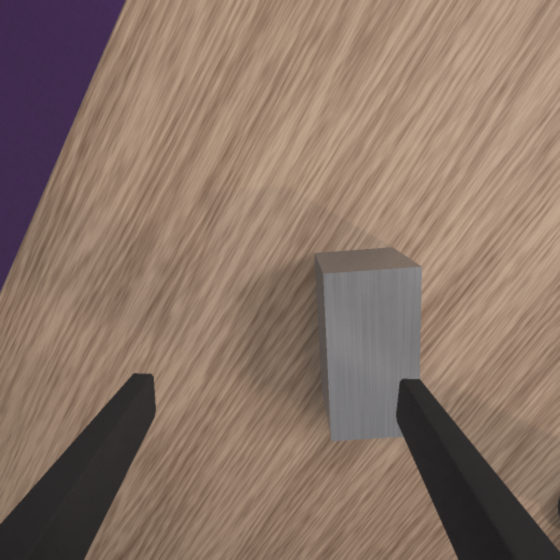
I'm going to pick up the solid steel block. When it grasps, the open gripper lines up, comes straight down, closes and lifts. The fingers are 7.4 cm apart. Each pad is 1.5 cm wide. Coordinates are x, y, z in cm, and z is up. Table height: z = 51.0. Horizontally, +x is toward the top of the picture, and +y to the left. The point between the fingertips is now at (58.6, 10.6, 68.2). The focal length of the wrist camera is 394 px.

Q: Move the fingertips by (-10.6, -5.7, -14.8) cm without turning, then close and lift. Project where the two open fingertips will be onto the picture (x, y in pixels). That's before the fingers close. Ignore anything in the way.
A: (305, 412) and (406, 414)

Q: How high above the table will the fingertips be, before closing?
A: 2.4 cm

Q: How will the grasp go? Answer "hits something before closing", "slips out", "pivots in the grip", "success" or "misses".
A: slips out

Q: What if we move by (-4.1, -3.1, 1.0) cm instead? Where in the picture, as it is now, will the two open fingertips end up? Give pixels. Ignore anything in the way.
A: (256, 530) and (497, 534)

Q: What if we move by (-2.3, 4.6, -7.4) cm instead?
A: (113, 353) and (261, 356)

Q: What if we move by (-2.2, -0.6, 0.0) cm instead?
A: (180, 453) and (412, 458)

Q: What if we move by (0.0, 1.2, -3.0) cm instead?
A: (147, 351) and (343, 355)

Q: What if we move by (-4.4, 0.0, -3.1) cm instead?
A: (187, 448) and (367, 452)

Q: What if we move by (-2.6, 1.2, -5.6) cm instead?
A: (170, 378) and (331, 381)

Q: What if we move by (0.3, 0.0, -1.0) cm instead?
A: (163, 368) and (390, 373)
